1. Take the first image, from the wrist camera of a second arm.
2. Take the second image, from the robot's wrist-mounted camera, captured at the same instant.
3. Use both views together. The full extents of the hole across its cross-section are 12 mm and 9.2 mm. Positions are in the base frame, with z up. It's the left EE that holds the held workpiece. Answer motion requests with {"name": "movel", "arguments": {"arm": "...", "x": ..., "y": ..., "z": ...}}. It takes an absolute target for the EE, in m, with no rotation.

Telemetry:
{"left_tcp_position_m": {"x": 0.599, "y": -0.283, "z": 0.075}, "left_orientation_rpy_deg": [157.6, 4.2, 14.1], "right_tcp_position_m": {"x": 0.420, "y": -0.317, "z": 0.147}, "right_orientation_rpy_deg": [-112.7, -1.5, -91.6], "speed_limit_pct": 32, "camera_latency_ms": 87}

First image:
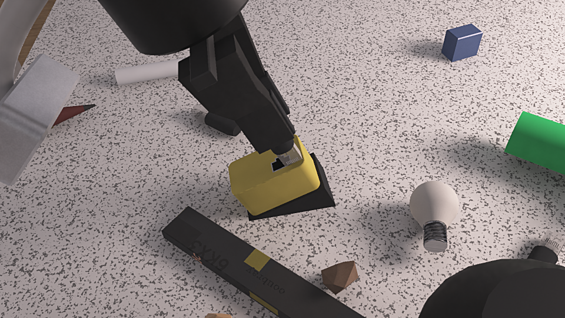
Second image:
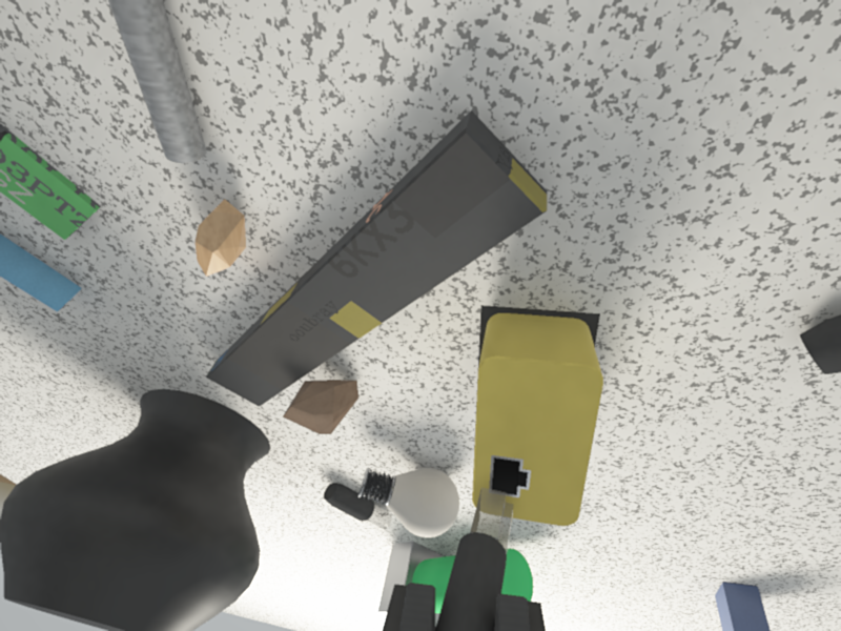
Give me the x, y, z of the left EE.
{"x": 0.599, "y": -0.283, "z": 0.075}

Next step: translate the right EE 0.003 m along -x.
{"name": "movel", "arguments": {"arm": "right", "x": 0.417, "y": -0.317, "z": 0.147}}
